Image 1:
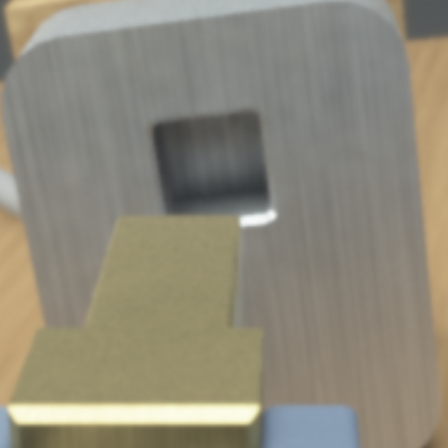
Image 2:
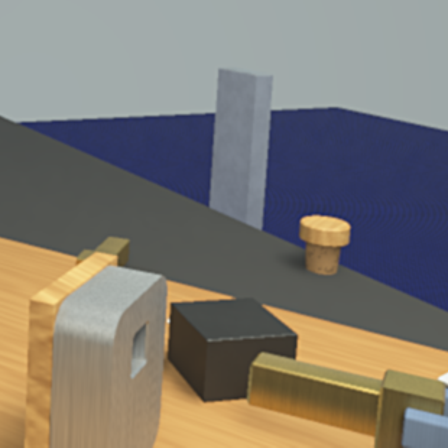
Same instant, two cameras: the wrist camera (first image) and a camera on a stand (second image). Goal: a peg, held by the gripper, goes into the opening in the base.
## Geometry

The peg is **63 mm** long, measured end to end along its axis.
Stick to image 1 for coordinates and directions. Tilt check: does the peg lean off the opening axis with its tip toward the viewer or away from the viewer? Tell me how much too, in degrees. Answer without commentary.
0°

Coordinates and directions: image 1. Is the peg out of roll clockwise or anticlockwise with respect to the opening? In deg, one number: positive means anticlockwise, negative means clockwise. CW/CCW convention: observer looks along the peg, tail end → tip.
-7

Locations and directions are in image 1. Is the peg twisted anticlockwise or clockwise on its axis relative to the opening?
clockwise

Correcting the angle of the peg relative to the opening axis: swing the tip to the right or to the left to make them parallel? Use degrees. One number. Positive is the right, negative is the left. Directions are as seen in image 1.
0

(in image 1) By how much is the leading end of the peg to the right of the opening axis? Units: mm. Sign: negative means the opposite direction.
-2.0
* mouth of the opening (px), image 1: [211, 171]
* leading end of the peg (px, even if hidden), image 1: [181, 271]
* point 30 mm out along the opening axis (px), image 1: [202, 236]
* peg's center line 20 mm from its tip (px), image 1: [170, 333]
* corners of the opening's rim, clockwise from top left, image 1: [149, 125], [258, 111], [272, 215], [167, 228]
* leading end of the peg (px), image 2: [252, 377]
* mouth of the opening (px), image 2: [140, 349]
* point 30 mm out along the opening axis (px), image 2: [215, 367]
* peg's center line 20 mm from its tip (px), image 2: [309, 391]
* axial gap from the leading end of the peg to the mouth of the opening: 44.2 mm
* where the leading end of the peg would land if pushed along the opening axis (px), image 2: [138, 349]
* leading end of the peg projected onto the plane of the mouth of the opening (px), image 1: [199, 169]
